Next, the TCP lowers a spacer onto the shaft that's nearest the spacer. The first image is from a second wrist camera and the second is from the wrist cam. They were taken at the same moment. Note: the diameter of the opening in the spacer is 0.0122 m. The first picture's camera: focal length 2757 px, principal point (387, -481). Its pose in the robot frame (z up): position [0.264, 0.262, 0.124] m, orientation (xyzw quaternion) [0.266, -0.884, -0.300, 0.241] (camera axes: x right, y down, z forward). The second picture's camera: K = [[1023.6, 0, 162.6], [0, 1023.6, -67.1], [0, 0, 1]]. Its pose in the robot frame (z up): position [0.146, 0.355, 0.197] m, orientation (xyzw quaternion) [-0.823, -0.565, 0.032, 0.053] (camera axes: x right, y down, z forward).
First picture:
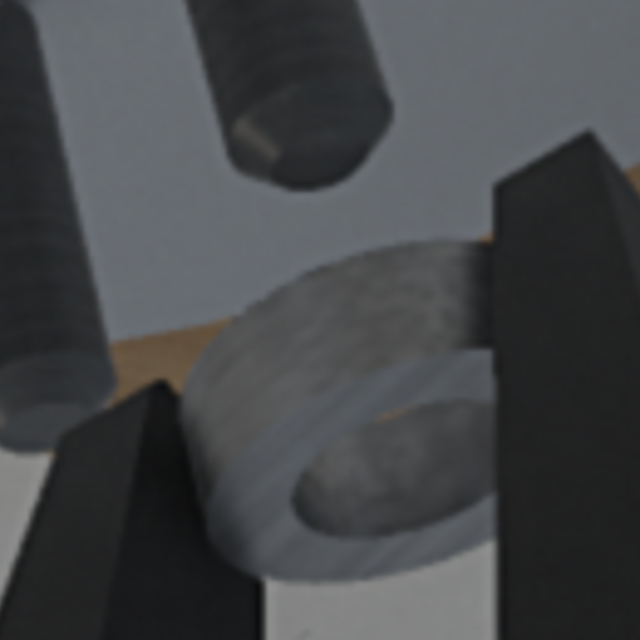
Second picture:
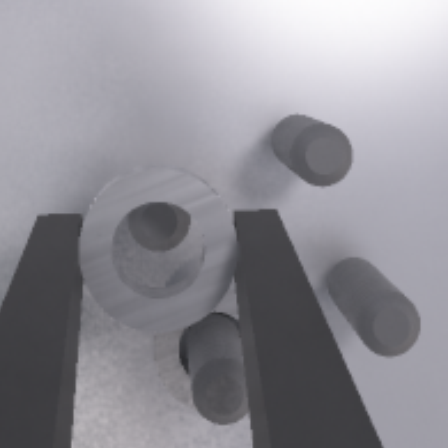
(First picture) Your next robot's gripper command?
It's lined up and straight, so push it straight on.

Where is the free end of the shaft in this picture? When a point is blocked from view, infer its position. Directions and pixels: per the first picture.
(320, 161)

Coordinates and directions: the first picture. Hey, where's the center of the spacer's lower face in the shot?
(378, 358)

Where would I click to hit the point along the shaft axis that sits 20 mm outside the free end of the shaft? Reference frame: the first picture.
(422, 499)

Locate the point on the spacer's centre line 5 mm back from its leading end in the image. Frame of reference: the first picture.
(405, 447)

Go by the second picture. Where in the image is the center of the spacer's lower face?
(158, 241)

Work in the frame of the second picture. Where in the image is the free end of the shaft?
(159, 221)

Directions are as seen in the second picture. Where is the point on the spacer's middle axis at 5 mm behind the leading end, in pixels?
(158, 247)

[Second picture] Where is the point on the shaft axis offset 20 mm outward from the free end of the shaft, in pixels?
(159, 245)

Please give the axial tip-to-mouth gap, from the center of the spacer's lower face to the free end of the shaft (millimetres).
12.5

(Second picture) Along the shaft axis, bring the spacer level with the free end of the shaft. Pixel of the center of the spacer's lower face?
(158, 226)

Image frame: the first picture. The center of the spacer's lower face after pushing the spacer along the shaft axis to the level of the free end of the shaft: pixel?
(316, 155)
